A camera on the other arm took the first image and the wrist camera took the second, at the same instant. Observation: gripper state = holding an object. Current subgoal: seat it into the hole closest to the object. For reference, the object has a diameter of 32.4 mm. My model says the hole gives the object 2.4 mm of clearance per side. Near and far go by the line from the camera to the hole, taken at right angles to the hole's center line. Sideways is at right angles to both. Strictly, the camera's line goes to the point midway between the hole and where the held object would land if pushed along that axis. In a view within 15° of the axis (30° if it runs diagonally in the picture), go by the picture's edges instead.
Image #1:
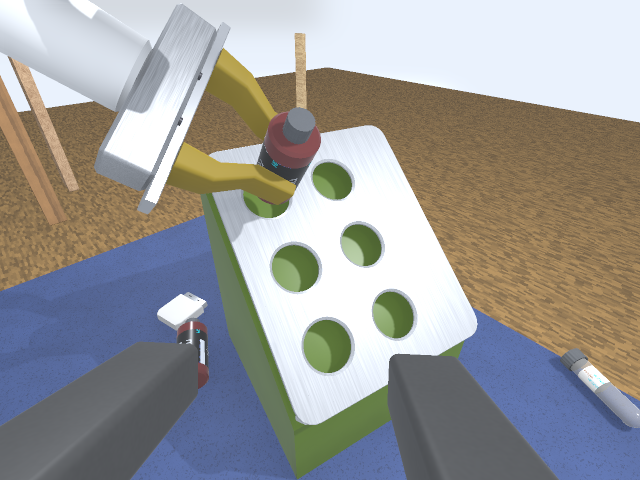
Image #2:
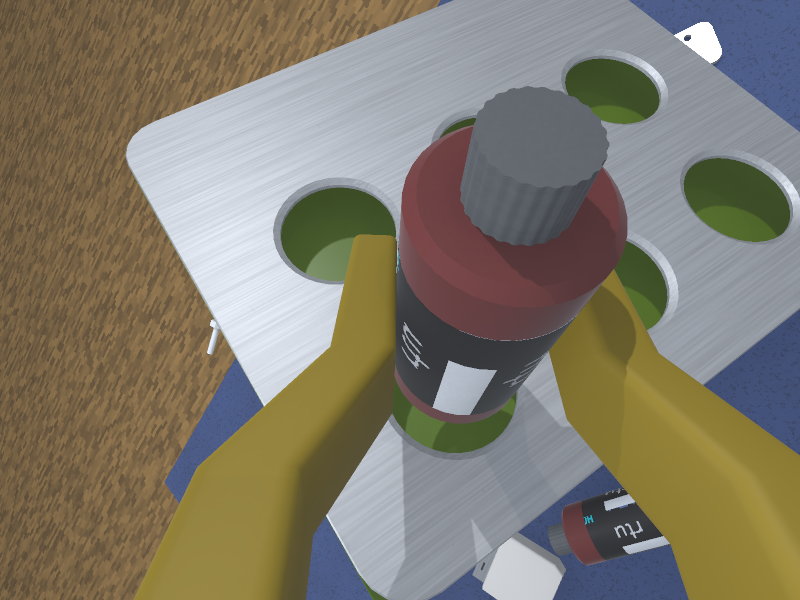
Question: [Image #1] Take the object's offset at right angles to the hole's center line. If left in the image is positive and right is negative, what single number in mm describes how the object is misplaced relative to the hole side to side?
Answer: -1.0 mm
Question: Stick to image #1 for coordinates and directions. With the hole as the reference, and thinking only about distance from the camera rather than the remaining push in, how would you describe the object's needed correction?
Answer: Closer to the camera
